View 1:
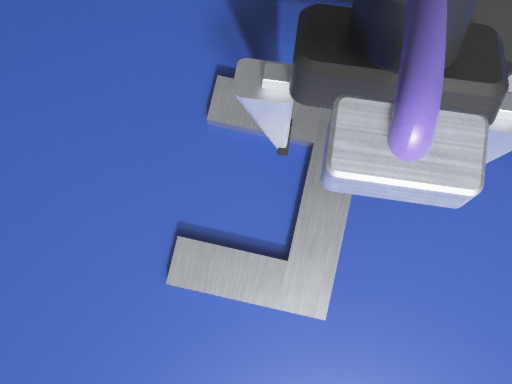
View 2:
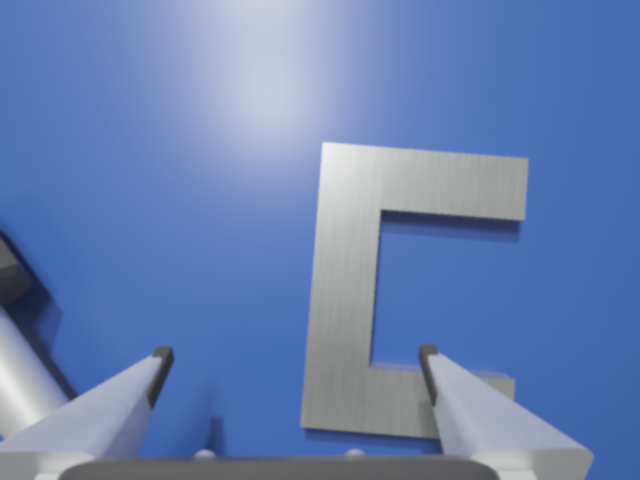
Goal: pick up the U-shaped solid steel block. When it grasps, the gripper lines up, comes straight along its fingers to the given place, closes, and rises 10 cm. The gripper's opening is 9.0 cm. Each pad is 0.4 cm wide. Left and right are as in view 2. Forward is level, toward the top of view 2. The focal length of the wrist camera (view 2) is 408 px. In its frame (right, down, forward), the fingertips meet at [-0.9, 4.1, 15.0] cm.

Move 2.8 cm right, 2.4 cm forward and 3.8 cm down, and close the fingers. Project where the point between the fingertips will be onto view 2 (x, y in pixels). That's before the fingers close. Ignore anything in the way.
[362, 279]

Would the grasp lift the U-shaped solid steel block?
Yes.
